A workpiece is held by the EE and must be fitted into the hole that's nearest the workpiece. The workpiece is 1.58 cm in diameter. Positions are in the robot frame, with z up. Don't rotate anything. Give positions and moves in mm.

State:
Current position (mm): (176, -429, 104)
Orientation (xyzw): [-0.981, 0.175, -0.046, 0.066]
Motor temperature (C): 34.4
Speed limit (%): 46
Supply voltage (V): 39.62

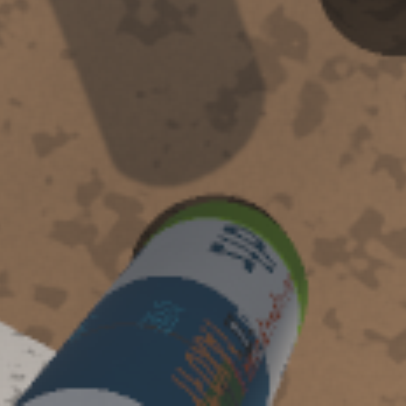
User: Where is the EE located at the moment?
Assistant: (176, -429, 104)
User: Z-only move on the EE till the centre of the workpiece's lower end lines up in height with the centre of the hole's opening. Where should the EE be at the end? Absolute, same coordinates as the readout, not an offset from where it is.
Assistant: (176, -429, 94)
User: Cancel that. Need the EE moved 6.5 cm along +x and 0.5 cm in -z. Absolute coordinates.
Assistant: (241, -429, 99)
